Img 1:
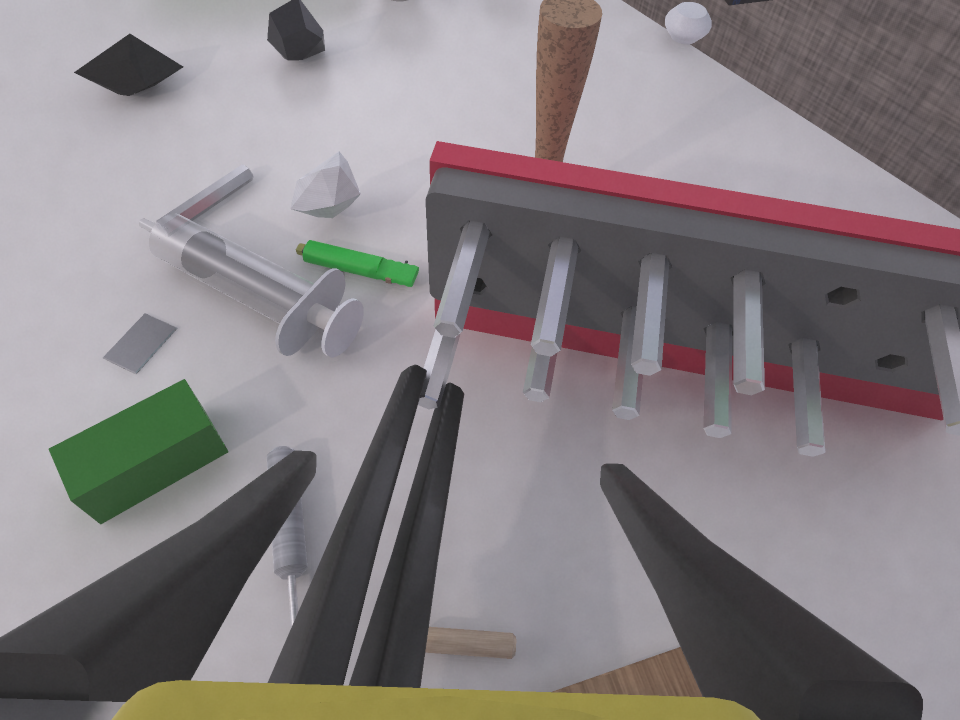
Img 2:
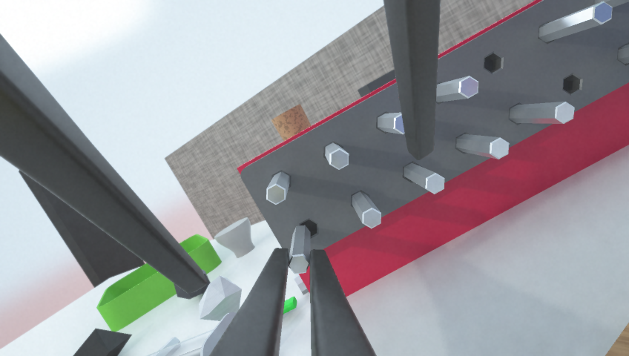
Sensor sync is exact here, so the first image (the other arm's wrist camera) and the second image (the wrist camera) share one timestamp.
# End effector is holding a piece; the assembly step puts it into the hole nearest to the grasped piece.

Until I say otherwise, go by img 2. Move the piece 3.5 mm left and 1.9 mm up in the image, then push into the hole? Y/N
No. That move goes the wrong way. Roll the piece 22.3 deg counterclockwise, as seen from its back end. Move the piece 3.5 mm right and 1.9 mm up in the image. Then slide it straight in.
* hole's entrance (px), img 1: (473, 285)
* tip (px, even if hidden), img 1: (462, 283)
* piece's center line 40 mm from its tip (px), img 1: (434, 379)
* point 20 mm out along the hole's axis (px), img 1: (461, 331)
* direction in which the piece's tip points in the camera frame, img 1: [0.21, -0.81, 0.55]
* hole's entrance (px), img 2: (308, 228)
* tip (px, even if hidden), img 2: (301, 232)
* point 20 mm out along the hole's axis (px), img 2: (309, 239)
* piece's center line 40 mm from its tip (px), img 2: (299, 257)
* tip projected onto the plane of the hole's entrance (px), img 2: (301, 232)
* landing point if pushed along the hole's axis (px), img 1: (462, 283)
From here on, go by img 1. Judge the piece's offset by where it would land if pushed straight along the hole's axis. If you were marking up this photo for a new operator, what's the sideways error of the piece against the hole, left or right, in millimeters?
Left, 4.0 mm
